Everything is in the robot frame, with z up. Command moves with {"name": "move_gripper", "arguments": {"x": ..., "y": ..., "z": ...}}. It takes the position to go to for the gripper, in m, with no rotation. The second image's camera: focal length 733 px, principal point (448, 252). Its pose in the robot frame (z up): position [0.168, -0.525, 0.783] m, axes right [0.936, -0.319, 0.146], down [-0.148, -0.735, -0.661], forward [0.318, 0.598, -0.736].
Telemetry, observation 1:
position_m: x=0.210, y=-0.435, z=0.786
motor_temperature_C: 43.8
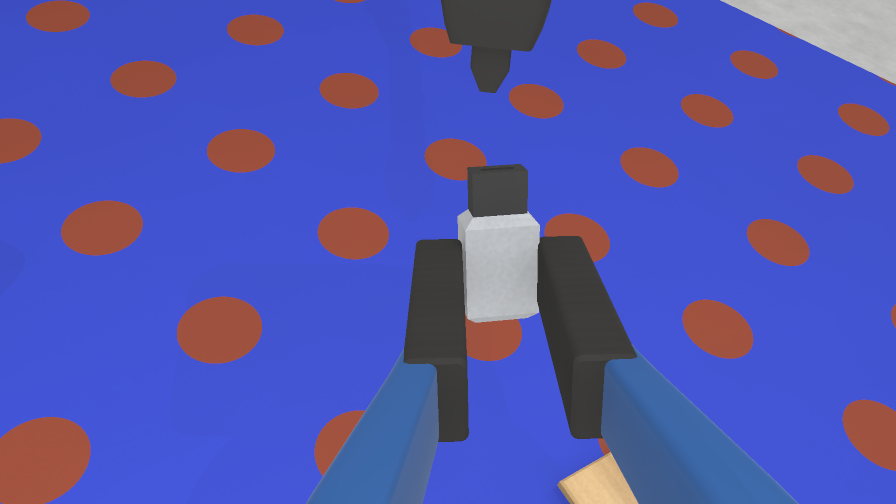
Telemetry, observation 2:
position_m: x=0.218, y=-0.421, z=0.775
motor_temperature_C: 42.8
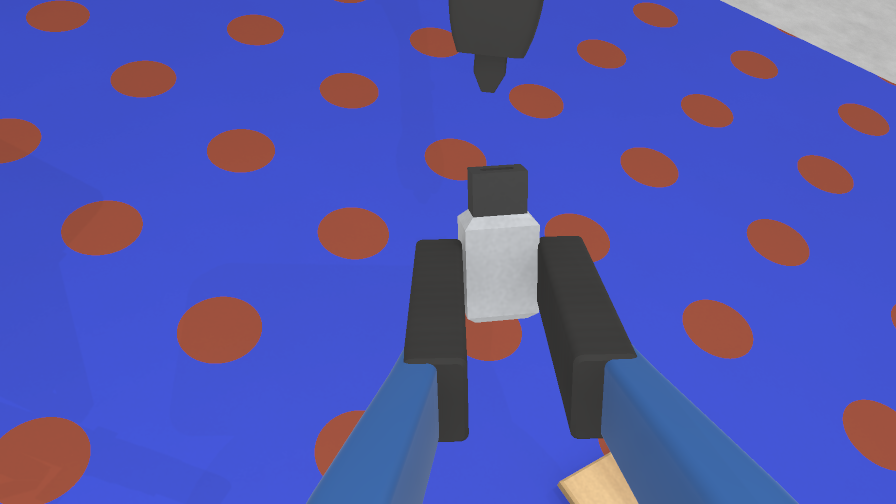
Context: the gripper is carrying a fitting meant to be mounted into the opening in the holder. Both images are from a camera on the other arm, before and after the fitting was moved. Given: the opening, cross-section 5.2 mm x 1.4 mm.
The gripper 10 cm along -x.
{"name": "move_gripper", "arguments": {"x": 0.118, "y": -0.421, "z": 0.775}}
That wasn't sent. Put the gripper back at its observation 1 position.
{"name": "move_gripper", "arguments": {"x": 0.210, "y": -0.435, "z": 0.786}}
